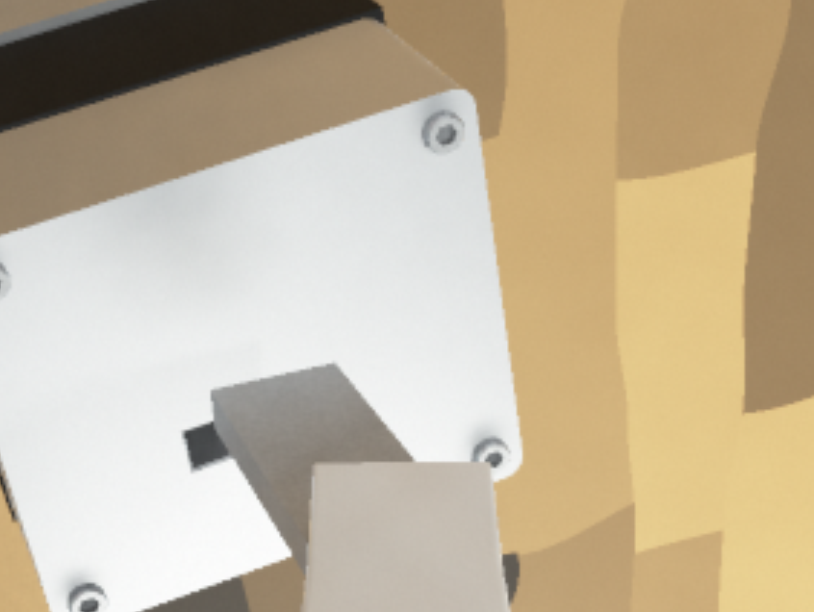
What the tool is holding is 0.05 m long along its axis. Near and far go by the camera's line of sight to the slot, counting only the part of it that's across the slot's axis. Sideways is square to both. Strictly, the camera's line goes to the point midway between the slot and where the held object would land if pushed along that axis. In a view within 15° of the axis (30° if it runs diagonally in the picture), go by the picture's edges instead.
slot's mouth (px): (247, 431)
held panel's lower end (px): (274, 394)
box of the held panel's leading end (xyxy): [209, 361, 337, 428]
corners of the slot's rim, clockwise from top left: (184, 433), (300, 392), (308, 429), (193, 469)
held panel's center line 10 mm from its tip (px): (297, 427)
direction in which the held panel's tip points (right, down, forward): [-0.27, -0.38, 0.88]
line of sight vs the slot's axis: 36°
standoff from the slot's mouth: 18.7 mm
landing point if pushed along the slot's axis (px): (231, 331)
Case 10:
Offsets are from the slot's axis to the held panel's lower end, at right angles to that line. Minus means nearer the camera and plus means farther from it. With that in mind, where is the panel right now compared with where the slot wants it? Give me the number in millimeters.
-16.0 mm
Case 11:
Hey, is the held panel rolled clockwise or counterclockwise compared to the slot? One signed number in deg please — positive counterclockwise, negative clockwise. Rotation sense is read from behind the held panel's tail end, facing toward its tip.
-7
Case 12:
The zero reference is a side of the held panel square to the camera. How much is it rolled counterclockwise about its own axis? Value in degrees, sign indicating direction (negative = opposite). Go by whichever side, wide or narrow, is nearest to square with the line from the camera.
-26
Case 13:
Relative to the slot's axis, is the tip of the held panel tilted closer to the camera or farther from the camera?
farther
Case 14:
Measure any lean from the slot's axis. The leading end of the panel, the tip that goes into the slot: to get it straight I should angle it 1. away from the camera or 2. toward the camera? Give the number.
2
